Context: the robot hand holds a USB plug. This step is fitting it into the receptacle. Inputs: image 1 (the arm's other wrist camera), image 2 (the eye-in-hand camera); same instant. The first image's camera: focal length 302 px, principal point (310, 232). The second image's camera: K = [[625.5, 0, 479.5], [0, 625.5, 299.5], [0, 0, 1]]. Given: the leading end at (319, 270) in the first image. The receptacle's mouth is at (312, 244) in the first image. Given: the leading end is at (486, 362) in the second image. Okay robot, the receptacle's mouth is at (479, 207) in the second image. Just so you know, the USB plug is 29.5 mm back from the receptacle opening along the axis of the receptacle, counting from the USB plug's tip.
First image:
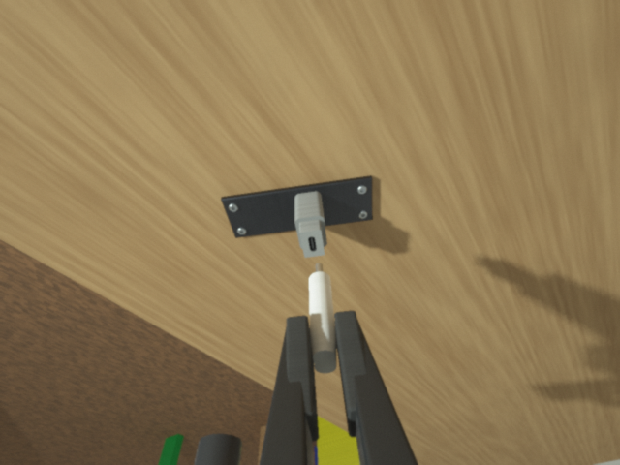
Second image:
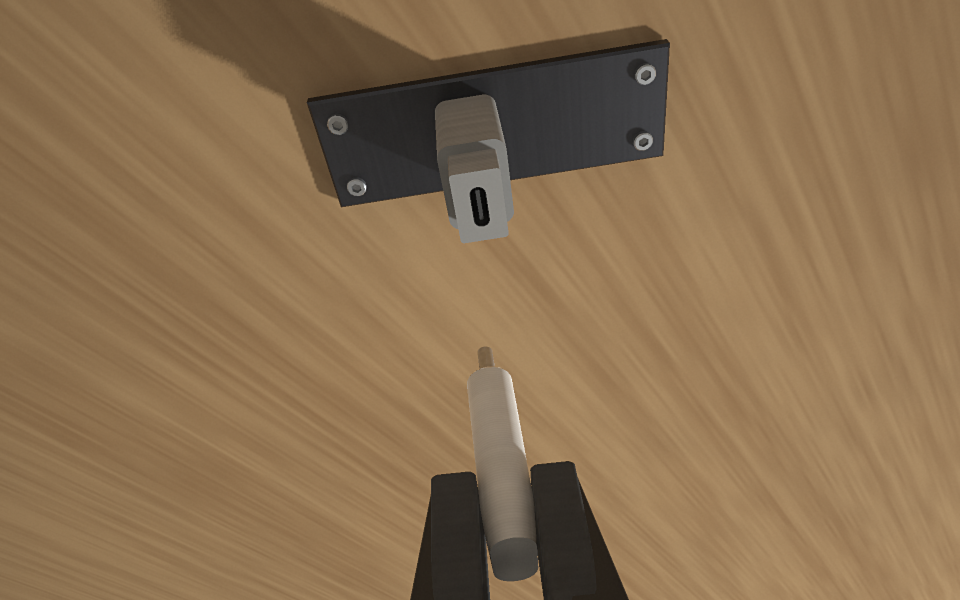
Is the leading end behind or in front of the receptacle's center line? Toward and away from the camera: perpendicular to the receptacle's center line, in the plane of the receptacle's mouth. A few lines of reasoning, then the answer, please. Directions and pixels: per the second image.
The second image: leading end at (486, 362), receptacle at (479, 207)
The first image: leading end at (319, 270), receptacle at (312, 244)
Let g be the gap along the axis, d the offset away from the second image's camera, and s the offset to the right in the second image
s ≈ -2.5 mm
In the second image it looks 26.0 mm out along the axis: 0.53 g + 0.85 d + 0.02 s = 26.0
In the first image it looks 9.7 mm out along the axis: 0.65 g - 0.76 d + 0.04 s = 9.7
Solving: g = 29.4 mm, d = 12.3 mm
=> Behind
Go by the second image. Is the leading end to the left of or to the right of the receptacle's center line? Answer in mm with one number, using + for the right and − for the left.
-2.5
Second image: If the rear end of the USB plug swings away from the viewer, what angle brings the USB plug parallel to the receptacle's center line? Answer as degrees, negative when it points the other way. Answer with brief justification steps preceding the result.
If it were straight, the USB plug would be seen about 46° from end-on
It's seen about 47° from end-on
Its rear end leans 47 - 46 = 1° away from the viewer, so its leading end points toward the viewer
=> -1
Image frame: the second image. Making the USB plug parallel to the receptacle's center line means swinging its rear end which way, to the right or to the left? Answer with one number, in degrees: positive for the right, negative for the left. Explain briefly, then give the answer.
Leading end at (486, 362)
30 mm back along its center line: (509, 525)
If it were straight, that would be at (504, 523)
The difference has a component of 4.6 px to the right
At about 7.48 px/mm, that's 4.6 / 7.48 = 0.6 mm
Its rear end leans asin(0.6 / 30) = 1° that way, so its leading end points to the left
=> -1
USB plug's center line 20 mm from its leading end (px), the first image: (322, 316)
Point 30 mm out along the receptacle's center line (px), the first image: (316, 294)
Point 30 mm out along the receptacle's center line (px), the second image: (494, 307)
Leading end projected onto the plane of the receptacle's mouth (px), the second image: (474, 260)
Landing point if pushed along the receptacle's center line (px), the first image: (315, 222)
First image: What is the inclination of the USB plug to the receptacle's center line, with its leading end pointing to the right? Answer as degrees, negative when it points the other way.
1
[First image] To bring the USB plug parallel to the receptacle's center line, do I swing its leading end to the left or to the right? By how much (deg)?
1° left
